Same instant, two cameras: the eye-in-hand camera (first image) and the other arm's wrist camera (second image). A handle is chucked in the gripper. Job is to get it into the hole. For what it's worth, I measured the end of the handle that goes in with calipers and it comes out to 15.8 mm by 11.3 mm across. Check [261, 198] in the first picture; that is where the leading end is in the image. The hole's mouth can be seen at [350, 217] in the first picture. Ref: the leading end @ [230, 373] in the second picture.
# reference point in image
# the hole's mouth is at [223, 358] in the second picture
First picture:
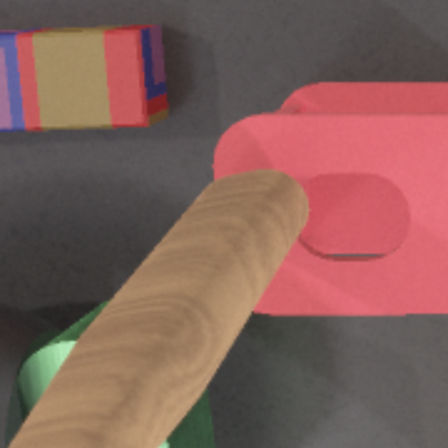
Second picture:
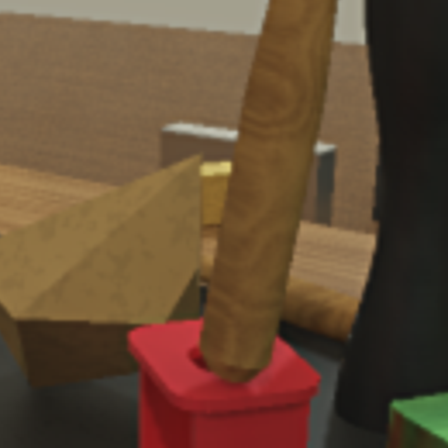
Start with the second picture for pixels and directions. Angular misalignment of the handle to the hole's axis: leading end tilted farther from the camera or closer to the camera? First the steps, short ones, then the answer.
If it were straight, the handle would be seen about 68° from end-on
It's seen about 72° from end-on
Its rear end leans 72 - 68 = 4° farther from the camera, so its leading end points closer to the camera
=> Closer
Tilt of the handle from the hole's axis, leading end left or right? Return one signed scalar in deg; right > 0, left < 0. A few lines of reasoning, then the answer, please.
Leading end at [230, 373]
50 mm back along its center line: [283, 103]
If it were straight, that would be at [238, 102]
The difference has a component of 44.8 px right
At about 5.83 px/mm, that's 44.8 / 5.83 = 7.7 mm
Its rear end leans asin(7.7 / 50) = 9° that way, so its leading end points left
=> -9
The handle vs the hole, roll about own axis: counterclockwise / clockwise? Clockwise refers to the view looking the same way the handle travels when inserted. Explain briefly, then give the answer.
Across its leading end, its midline runs from [215, 374] to [245, 373]
Matched to the hole, that would run from [213, 372] to [246, 374]
So it's rolled about 12° counterclockwise
=> Counterclockwise
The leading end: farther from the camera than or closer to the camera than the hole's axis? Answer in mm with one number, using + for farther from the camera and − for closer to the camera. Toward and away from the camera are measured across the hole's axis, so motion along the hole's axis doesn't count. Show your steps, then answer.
The second picture: leading end at [230, 373], hole at [223, 358]
The first picture: leading end at [261, 198], hole at [350, 217]
Let g be the gap along the axis, d the offset away from the second picture's camera, and s the offset to the right in the second picture
s ≈ 1.3 mm
In the second picture it looks -2.9 mm out along the axis: 0.93 g + 0.36 d = -2.9
In the first picture it looks -11.1 mm across the axis (right is positive): 0.92 d + 0.4 s = -11.1
Solving: g = 1.8 mm, d = -12.6 mm
=> -12.6
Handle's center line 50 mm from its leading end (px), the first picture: [140, 367]
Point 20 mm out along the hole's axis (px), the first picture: [318, 251]
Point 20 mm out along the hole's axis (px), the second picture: [226, 260]
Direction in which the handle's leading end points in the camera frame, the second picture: [-0.14, 0.90, 0.41]
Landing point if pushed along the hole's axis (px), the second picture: [229, 382]
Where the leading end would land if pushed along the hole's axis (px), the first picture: [265, 196]
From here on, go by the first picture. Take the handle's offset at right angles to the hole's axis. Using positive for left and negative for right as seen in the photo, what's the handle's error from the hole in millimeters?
+12.4 mm
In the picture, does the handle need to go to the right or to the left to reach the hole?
It needs to go to the right.
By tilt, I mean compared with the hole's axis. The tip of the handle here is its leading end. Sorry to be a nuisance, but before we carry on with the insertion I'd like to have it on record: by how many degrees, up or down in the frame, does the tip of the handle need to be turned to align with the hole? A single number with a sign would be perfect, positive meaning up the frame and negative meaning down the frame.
-9°
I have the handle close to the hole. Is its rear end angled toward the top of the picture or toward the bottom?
Bottom
